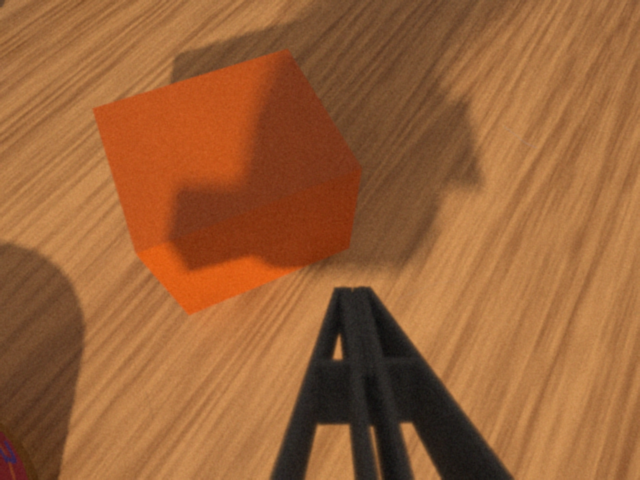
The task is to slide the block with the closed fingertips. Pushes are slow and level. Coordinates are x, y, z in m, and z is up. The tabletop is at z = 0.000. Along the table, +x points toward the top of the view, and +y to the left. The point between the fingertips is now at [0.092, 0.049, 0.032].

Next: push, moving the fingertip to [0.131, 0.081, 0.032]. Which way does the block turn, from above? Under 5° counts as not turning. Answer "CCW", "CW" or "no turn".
no turn
